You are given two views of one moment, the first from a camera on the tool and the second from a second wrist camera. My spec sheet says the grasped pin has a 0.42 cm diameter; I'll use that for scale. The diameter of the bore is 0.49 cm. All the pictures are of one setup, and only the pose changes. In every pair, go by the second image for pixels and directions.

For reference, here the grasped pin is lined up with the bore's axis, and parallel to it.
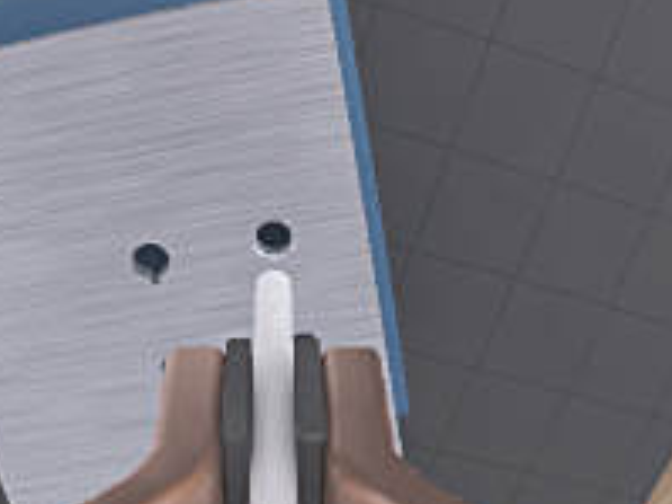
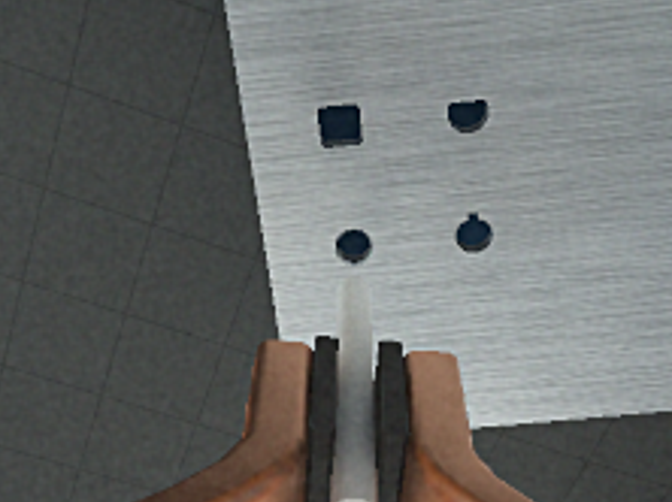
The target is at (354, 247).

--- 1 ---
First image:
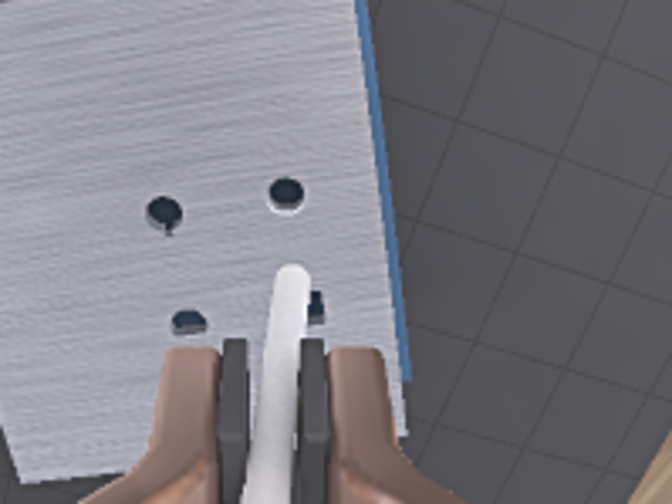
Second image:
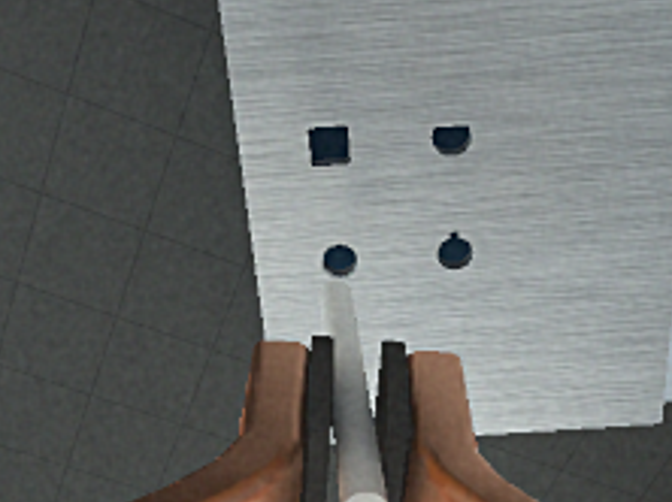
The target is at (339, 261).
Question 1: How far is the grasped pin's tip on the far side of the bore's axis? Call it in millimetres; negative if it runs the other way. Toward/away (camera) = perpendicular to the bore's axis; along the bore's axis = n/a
-3.7
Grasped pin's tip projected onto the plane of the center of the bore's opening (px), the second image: (337, 237)
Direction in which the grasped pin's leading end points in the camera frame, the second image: [-0.07, -0.48, 0.87]

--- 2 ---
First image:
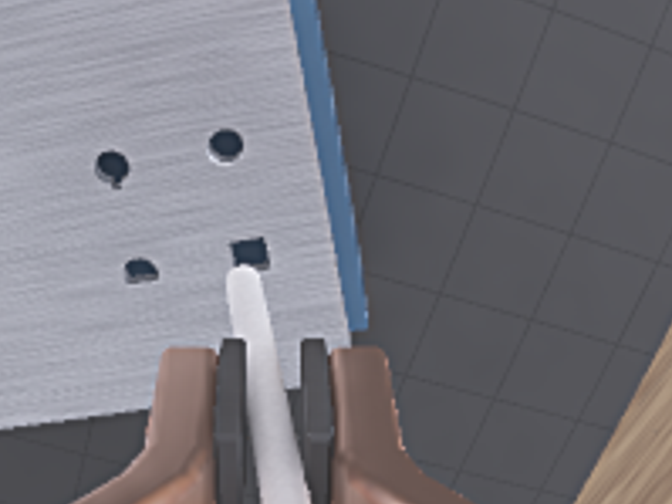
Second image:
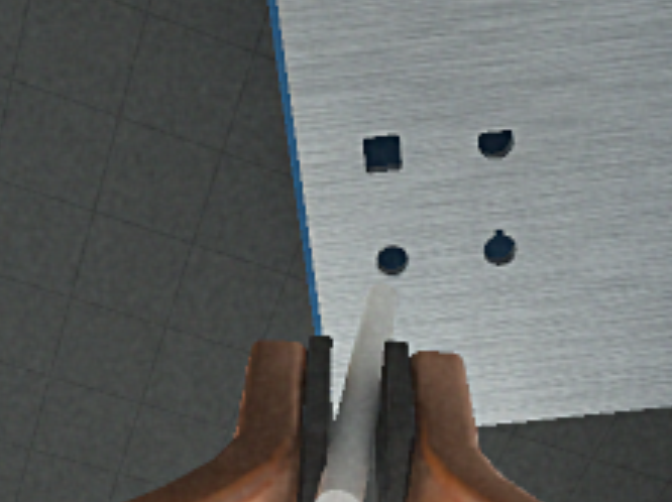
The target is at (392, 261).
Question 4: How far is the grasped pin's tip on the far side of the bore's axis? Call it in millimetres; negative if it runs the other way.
-7.4
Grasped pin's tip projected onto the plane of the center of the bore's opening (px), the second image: (372, 218)
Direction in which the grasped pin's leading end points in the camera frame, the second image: [0.11, -0.47, 0.88]

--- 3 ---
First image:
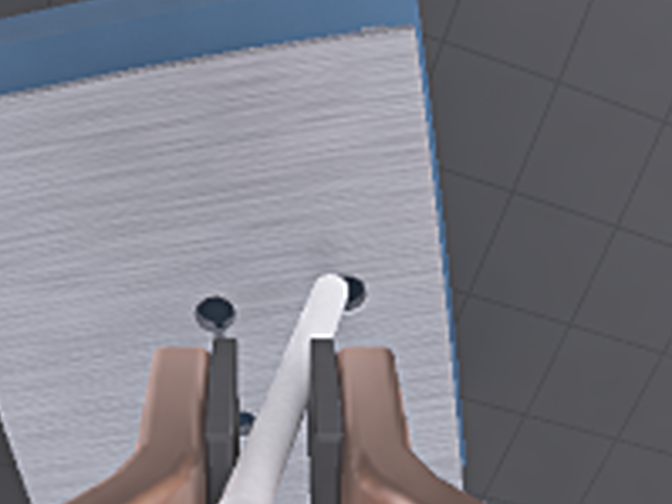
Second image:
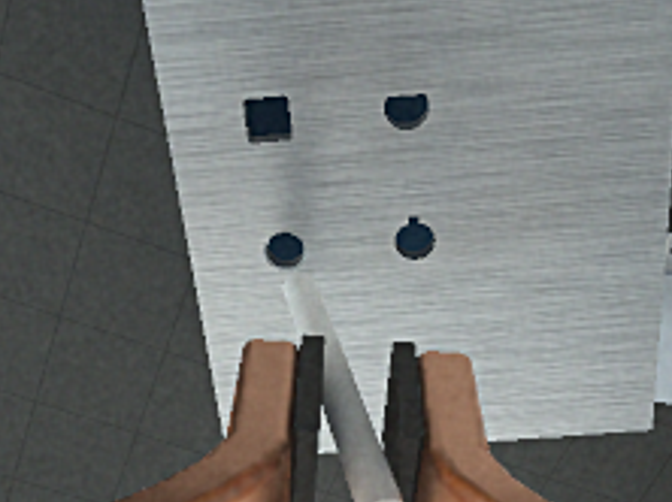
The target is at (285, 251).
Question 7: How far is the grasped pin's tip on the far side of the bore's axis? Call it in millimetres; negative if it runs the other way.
2.6
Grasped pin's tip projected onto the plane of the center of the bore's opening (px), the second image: (301, 272)
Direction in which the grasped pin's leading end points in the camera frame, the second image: [-0.22, -0.52, 0.83]

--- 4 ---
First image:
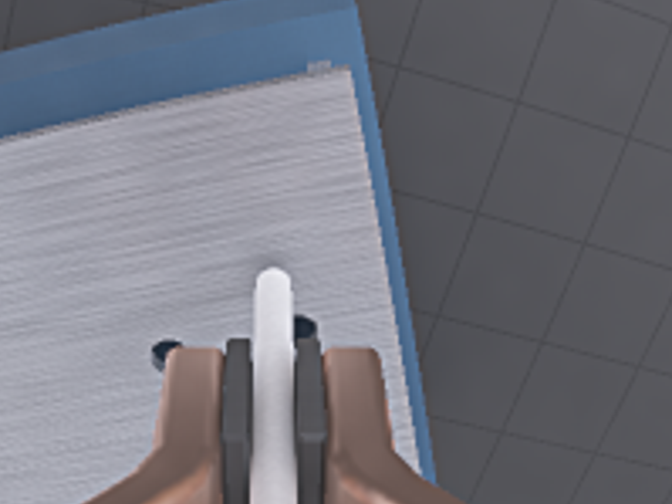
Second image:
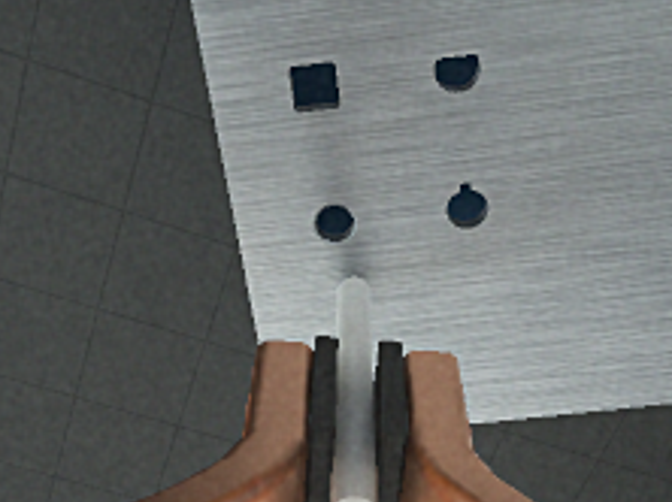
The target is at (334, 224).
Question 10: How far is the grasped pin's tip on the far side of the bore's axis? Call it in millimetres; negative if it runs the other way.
8.1
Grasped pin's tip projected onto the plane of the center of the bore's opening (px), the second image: (353, 284)
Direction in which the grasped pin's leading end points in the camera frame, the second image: [0.00, -0.50, 0.87]

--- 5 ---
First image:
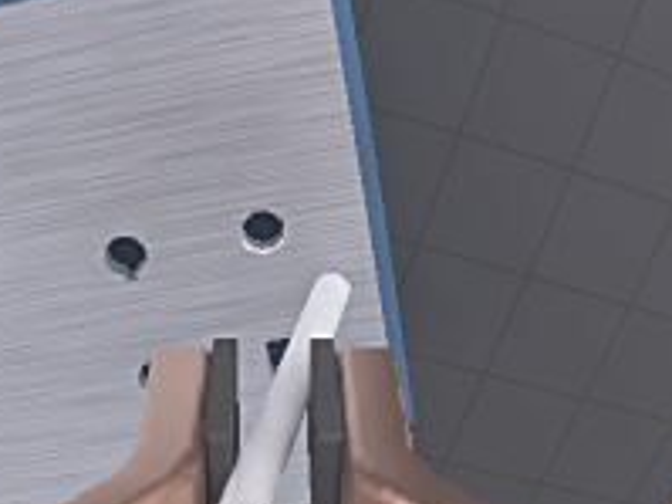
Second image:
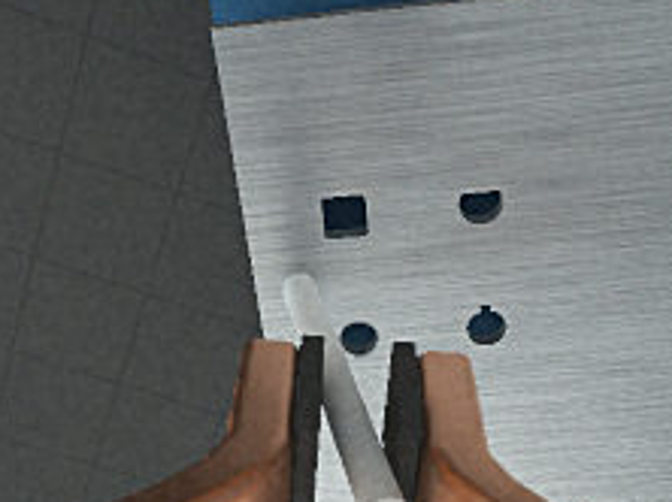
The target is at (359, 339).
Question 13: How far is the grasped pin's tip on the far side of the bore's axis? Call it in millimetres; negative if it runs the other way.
-7.4
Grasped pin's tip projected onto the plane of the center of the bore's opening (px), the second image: (299, 285)
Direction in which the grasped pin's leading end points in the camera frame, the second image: [-0.22, -0.52, 0.83]
